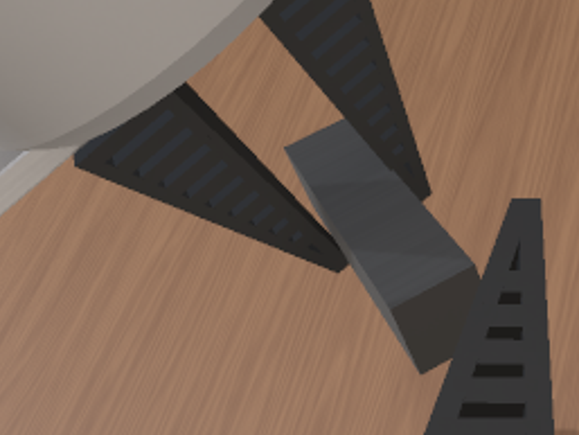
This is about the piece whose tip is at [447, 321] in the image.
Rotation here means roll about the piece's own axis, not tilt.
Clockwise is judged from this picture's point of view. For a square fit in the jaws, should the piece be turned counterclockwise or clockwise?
Counterclockwise

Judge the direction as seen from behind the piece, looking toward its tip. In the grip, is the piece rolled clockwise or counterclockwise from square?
Counterclockwise

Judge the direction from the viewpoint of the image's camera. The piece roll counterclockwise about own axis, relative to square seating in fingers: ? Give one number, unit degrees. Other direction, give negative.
-16
